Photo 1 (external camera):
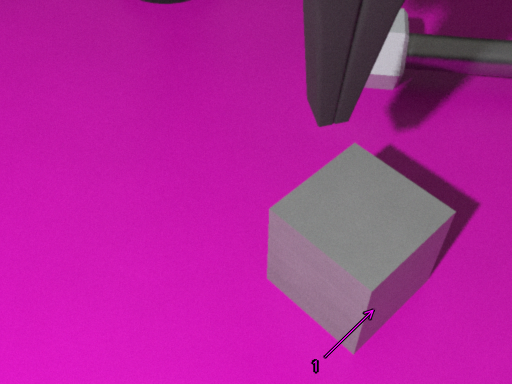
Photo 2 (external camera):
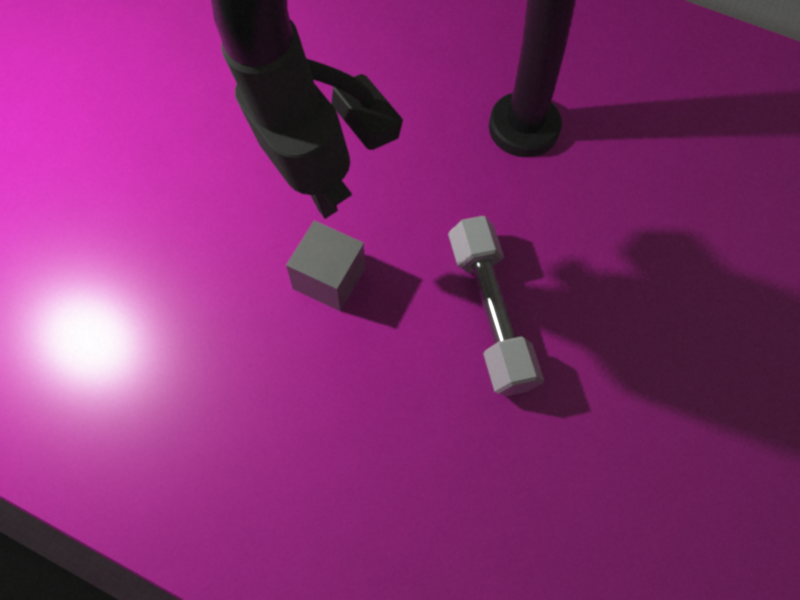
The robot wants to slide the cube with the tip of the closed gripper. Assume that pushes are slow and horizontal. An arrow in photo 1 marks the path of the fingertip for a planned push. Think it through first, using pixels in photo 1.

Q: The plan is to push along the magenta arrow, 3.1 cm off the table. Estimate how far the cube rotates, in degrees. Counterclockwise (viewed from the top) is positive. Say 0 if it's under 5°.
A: Center of mass: [354, 247]
Path: [325, 356] to [372, 310]
Looking along the push, its line passes 2.9 cm right of the center of mass.
Pushing on the right turns it counterclockwise.
Answer: 18
